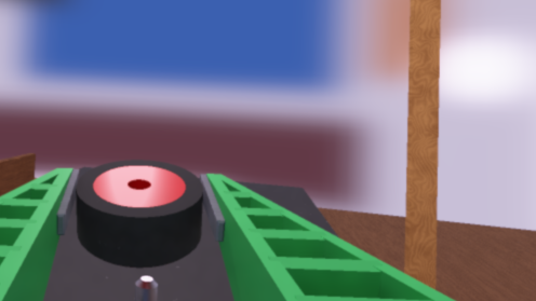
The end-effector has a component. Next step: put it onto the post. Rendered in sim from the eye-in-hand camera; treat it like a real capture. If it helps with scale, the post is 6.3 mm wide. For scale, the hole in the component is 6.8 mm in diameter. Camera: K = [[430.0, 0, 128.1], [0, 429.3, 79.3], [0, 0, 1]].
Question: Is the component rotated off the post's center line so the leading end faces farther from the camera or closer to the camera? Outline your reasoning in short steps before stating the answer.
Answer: If it were straight, the component would be seen about 73° from end-on
It's seen about 59° from end-on
Its rear end leans 73 - 59 = 14° closer to the camera, so its leading end points farther from the camera
Answer: farther

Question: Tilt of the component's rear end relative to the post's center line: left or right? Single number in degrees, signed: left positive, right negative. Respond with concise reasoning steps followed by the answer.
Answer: Leading end at (138,230)
10 mm back along its center line: (139,199)
If it were straight, that would be at (140,196)
The difference has a component of 1.2 px left
At about 3.45 px/mm, that's 1.2 / 3.45 = 0.3 mm
Its rear end leans asin(0.3 / 10) = 2° that way, so its leading end points right
Answer: 2

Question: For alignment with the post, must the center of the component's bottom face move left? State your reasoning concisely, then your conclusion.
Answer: Leading end at (138,230), post at (146,278)
Gap along the axis ≈ 12.6 mm
Pushed straight on, it lands at (136,274)
Its miss has a component of 10.3 px left
Scale that way ≈ 3.48 px/mm
Offset = 10.3 / 3.48 = 3.0 mm
Answer: no

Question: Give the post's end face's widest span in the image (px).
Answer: 12 px

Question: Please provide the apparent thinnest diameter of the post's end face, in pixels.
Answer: 5 px

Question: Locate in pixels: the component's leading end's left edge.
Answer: (78,228)

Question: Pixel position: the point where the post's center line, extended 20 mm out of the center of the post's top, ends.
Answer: (150,207)

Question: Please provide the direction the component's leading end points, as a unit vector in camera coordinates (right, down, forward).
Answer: [0.00, 0.98, 0.21]

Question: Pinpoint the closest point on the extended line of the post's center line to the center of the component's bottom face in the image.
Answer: (149,233)
